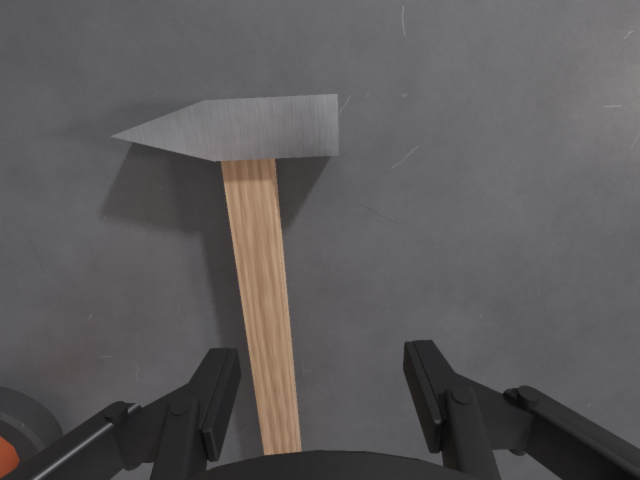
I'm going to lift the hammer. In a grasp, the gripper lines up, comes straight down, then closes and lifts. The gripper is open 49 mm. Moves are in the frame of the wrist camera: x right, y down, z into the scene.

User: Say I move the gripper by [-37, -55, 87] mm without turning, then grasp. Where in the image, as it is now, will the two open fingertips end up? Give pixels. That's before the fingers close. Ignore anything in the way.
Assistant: [207, 206] and [297, 202]

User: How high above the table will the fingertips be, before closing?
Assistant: 14 mm

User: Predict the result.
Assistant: It's held firmly, and lifts cleanly.

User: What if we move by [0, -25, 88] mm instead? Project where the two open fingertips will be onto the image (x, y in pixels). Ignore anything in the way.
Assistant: [276, 260] and [365, 256]

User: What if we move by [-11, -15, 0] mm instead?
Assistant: [201, 310] and [364, 303]

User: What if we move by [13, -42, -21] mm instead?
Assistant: [274, 218] and [479, 210]

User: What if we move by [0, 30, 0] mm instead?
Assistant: [239, 462] and [403, 456]
